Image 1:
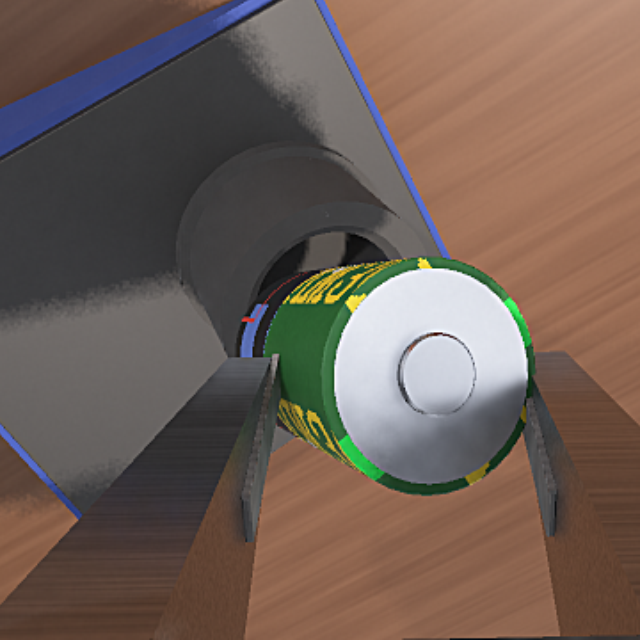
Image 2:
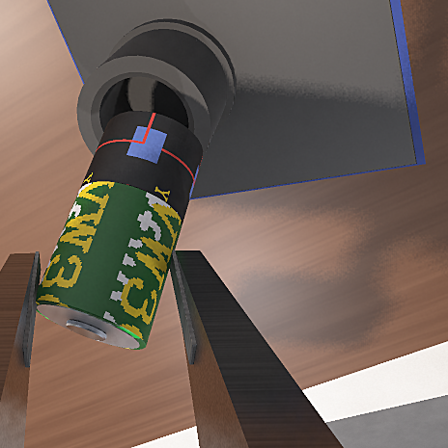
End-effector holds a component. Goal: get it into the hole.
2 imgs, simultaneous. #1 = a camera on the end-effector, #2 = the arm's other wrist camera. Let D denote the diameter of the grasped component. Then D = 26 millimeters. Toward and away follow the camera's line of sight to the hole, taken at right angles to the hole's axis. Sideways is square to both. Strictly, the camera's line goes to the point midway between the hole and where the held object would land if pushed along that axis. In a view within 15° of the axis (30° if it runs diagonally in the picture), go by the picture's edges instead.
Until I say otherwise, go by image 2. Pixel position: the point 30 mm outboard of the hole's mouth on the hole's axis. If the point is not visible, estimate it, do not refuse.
(101, 177)

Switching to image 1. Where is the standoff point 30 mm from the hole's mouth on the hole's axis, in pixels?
(400, 396)

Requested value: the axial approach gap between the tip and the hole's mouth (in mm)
11 mm

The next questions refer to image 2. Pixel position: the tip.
(153, 142)

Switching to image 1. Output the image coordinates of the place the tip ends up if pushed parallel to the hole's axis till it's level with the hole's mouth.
(293, 320)

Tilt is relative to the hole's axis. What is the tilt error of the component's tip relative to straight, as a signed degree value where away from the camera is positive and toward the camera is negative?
+23°

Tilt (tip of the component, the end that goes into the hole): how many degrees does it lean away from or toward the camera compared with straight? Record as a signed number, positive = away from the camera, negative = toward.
23°

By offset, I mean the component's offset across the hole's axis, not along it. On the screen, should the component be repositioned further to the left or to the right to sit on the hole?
It should be repositioned further to the right.

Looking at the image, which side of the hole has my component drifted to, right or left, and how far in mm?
Left, 7 mm

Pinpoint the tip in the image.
(313, 350)

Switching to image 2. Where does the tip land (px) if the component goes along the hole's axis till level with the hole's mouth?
(164, 125)

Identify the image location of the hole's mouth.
(140, 124)

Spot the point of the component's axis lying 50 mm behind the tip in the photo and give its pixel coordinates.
(87, 327)

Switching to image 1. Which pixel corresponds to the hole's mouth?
(331, 306)

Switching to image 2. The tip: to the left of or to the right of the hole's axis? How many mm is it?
Right, 6 mm

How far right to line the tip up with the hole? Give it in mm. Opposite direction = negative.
-6
